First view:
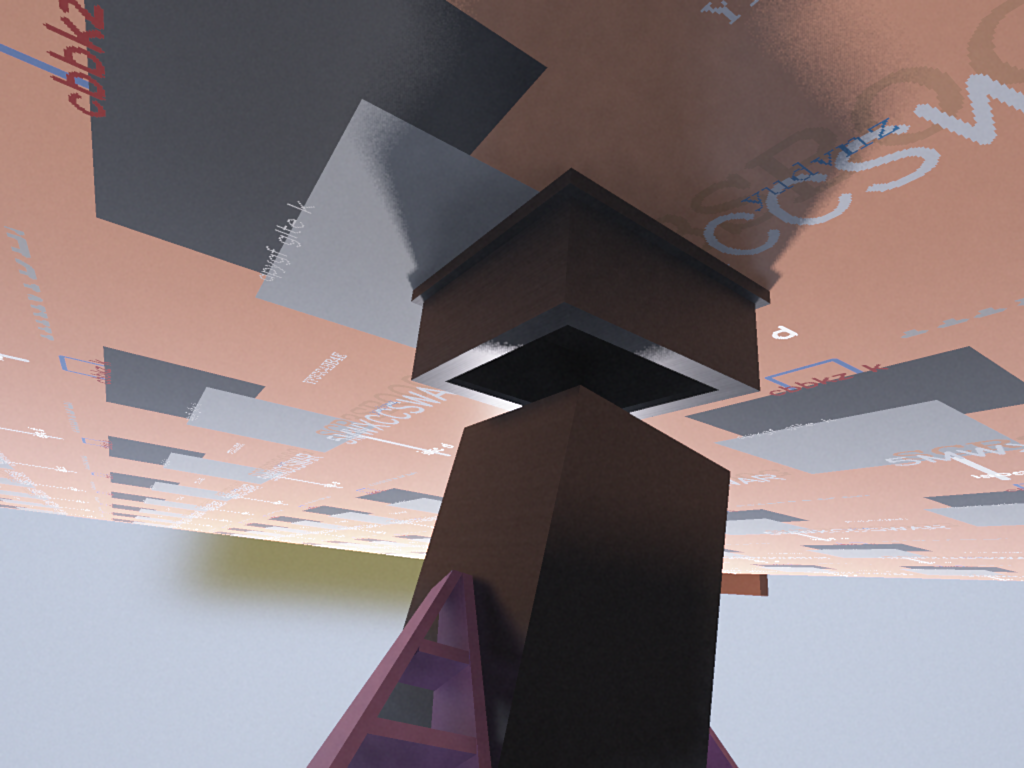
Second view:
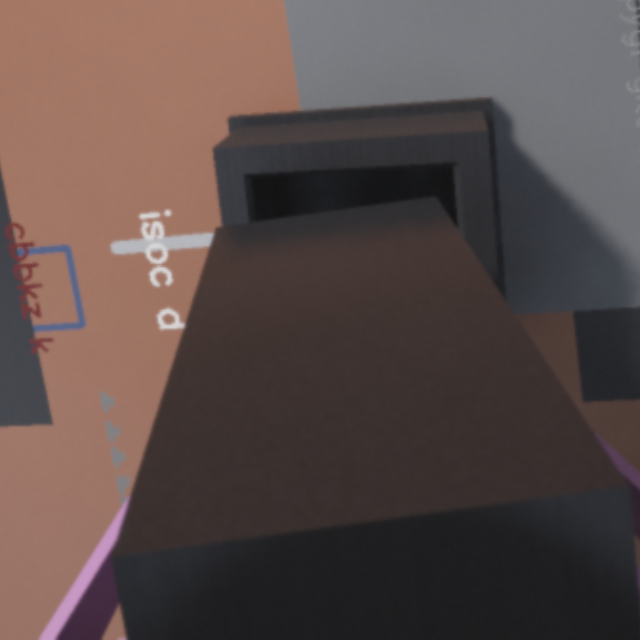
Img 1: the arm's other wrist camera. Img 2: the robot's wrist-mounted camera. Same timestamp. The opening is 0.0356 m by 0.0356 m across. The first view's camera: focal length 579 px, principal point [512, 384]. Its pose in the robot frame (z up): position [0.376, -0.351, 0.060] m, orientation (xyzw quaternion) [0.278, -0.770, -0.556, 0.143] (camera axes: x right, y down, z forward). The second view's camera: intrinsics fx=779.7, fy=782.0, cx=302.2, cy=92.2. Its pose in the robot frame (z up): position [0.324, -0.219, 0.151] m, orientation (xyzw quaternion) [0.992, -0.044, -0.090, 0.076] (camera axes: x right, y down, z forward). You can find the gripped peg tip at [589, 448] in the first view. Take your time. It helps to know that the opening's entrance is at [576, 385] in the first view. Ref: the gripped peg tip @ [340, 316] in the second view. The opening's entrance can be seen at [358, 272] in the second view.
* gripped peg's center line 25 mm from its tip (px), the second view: [351, 398]
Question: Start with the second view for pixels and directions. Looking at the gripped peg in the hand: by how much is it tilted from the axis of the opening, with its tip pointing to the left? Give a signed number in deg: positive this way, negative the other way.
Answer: +10
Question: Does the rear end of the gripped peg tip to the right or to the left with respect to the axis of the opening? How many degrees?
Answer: 10 deg right
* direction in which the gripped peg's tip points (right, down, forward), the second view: [-0.01, -0.14, 0.99]
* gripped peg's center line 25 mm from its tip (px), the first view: [562, 585]
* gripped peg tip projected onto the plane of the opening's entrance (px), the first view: [592, 385]
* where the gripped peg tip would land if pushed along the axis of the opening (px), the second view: [349, 285]
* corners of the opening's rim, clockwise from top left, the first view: [451, 381], [568, 328], [711, 389], [581, 423]
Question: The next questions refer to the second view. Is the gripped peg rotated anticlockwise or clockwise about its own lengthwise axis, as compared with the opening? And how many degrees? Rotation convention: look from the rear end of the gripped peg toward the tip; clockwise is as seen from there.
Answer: 2 deg anticlockwise
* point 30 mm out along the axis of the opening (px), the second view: [336, 355]
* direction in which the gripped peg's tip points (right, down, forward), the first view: [0.24, -0.87, 0.43]
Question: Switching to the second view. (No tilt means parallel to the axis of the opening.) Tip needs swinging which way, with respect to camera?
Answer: Toward the camera.
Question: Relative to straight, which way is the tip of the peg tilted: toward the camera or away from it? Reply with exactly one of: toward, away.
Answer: away
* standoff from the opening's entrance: 12 mm
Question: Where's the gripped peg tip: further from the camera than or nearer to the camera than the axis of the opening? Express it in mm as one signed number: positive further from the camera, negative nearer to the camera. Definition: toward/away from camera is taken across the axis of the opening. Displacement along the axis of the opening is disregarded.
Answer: +3
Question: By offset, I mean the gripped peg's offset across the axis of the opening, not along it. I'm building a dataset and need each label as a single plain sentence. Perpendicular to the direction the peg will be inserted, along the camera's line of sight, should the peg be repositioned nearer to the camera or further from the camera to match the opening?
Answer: It should be repositioned nearer to the camera.
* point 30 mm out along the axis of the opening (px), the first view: [567, 544]
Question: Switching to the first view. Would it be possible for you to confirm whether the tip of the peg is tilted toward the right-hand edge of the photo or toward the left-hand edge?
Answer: It is tilted toward the right-hand edge.
